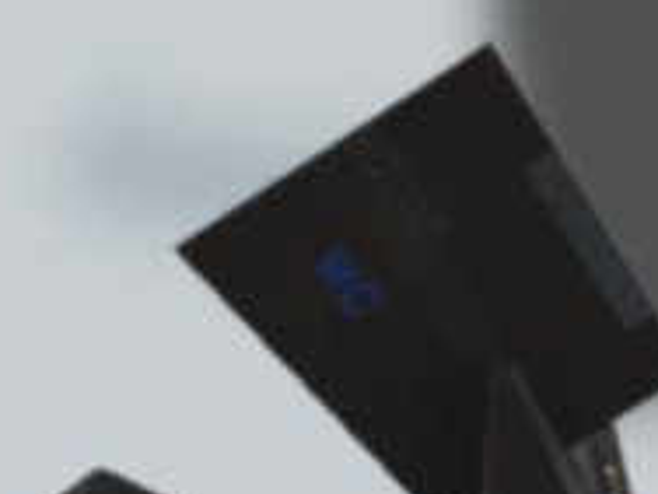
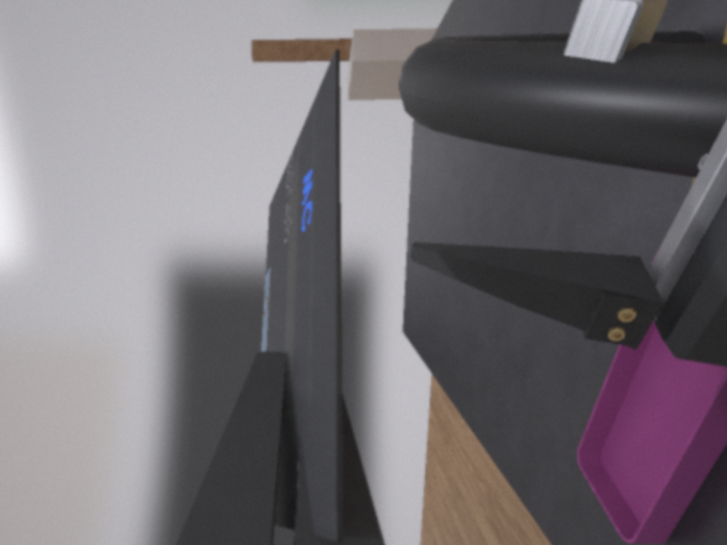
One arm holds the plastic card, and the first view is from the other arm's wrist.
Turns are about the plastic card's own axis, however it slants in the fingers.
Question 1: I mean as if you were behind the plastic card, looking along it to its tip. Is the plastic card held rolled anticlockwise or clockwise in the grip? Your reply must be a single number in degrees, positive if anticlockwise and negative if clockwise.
-15
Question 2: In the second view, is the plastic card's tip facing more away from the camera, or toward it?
Away
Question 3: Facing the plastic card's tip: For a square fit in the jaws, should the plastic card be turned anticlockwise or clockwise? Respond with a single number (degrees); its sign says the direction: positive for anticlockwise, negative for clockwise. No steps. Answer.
-15
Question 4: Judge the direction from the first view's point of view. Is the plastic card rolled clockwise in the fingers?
No
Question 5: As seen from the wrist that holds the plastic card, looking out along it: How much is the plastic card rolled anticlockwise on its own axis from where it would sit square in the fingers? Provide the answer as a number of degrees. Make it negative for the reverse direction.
-15
